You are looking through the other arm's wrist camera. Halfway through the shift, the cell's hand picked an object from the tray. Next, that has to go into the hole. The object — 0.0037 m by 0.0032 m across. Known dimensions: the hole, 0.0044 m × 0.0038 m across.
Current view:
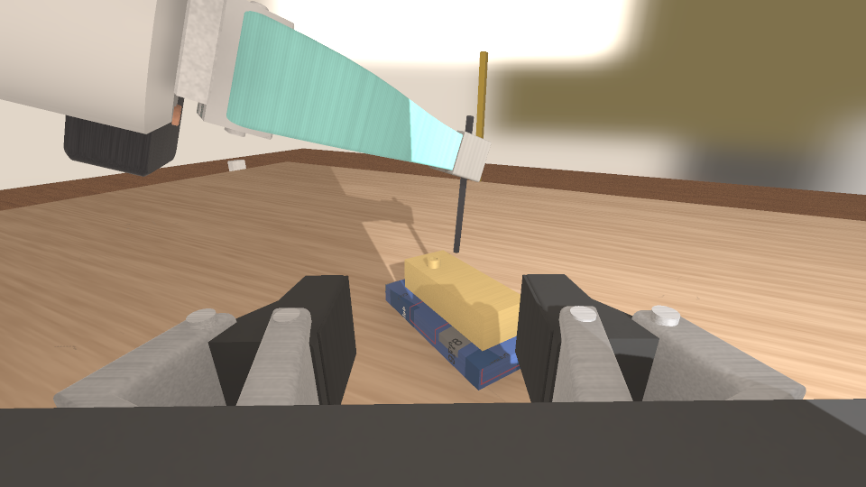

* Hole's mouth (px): (433, 258)
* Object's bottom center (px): (456, 251)
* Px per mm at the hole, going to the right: 1.8
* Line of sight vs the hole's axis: 66°
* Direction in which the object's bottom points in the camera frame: [-0.07, 0.84, 0.53]
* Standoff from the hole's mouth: 0.5 mm
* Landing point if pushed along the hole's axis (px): (456, 252)
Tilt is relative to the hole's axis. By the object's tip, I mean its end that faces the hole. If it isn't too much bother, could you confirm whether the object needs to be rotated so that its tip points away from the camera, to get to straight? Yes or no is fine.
No
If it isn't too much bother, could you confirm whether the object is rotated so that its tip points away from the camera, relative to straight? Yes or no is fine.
Yes
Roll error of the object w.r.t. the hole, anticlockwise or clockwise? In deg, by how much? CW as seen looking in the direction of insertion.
Unclear from this view: probably between 56° clockwise and 15° anticlockwise. I'd look again from closer, or from another side.
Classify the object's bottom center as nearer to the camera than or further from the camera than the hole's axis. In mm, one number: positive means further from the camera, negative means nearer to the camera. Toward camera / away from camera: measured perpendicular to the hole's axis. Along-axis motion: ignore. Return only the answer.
8.8
